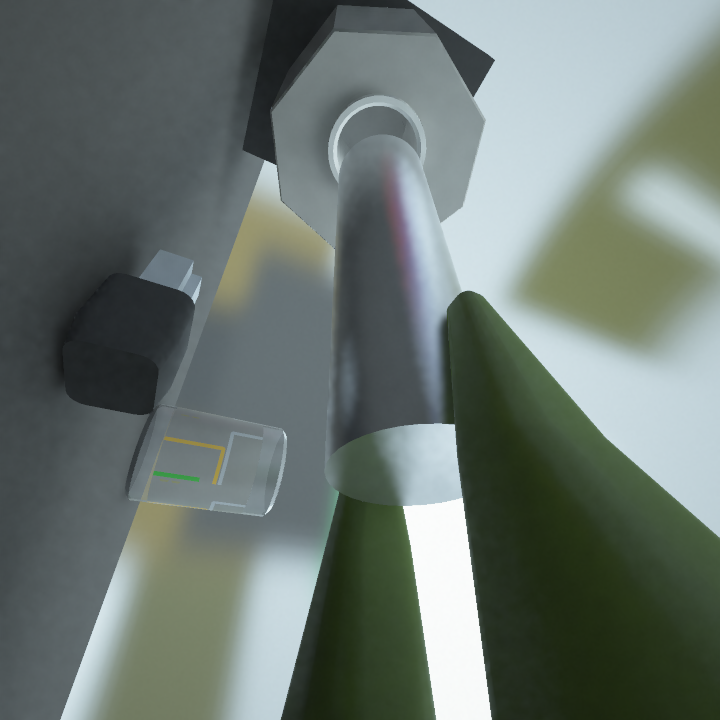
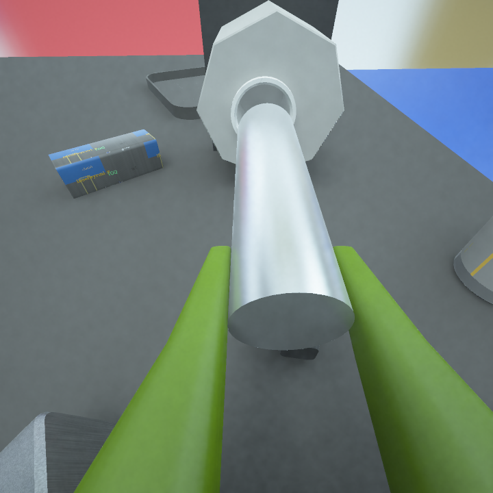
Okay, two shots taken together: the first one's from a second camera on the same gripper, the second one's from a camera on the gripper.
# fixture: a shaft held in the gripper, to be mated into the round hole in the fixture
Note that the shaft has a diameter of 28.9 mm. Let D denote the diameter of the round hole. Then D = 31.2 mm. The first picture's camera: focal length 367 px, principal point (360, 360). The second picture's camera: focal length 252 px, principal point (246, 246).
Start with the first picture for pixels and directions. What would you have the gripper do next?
It's lined up and straight, so push it straight in.
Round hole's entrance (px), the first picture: (377, 154)
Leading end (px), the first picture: (380, 181)
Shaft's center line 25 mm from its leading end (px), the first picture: (385, 217)
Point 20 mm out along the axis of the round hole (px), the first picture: (379, 176)
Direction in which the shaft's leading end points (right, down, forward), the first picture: [-0.02, -0.75, 0.66]
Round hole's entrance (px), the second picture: (263, 115)
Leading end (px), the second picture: (265, 133)
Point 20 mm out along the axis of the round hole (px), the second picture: (265, 130)
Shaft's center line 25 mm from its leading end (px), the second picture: (268, 157)
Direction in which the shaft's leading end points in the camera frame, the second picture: [0.00, -0.73, 0.68]
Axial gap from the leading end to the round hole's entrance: 24.6 mm
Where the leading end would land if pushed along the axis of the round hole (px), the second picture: (263, 116)
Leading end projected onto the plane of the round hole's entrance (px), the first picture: (377, 154)
